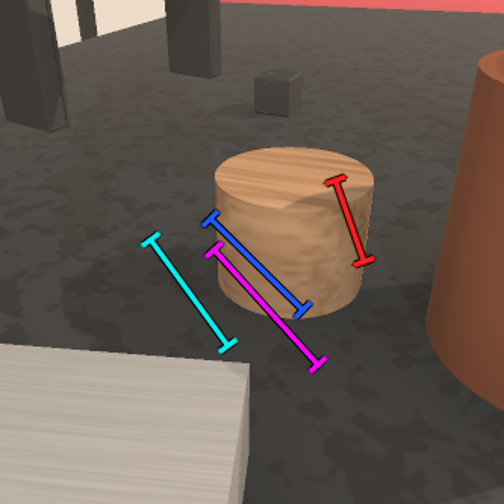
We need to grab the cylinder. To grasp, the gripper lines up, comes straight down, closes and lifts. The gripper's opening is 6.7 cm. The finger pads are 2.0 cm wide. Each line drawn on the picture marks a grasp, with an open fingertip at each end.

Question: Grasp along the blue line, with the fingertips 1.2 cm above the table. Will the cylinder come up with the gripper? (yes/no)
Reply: yes
